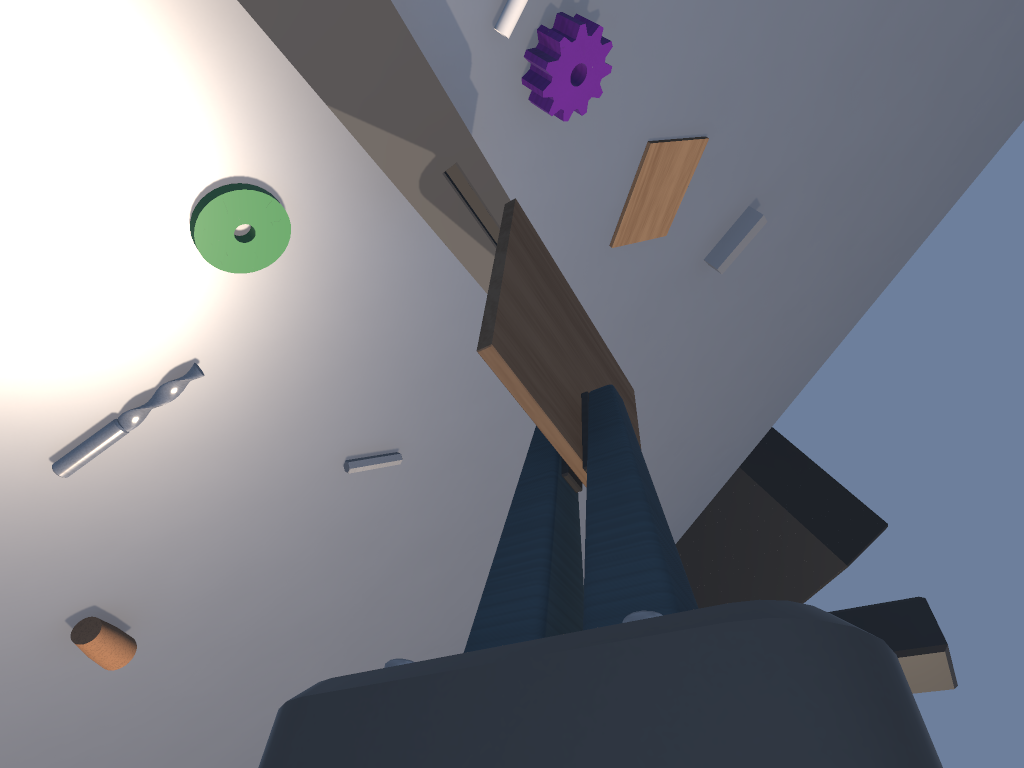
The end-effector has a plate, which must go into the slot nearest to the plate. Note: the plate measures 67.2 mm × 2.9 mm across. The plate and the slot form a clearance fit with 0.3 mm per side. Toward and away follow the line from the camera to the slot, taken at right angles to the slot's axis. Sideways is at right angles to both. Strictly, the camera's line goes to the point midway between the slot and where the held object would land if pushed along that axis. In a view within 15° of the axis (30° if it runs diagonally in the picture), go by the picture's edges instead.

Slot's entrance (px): (502, 245)
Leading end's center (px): (577, 307)
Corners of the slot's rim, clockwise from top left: (444, 173), (456, 165), (544, 295), (535, 301)
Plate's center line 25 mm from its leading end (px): (578, 369)
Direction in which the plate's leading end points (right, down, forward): [0.08, -0.68, 0.73]
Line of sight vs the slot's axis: 49°
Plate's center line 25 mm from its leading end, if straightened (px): (627, 379)
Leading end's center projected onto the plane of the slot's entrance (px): (518, 223)
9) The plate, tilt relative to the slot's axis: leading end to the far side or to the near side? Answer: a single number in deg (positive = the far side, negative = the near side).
28
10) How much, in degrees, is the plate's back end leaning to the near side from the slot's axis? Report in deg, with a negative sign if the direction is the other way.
28
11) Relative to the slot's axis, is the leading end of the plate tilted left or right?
Right
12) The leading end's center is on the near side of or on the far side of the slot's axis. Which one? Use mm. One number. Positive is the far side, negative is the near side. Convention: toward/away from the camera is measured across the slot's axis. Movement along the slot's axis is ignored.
-3.4
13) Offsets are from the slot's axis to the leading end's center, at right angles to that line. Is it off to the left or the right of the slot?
right
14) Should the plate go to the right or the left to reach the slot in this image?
The left
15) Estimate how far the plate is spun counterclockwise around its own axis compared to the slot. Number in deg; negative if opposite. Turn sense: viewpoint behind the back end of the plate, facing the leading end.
4
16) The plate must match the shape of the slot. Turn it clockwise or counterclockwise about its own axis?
Clockwise
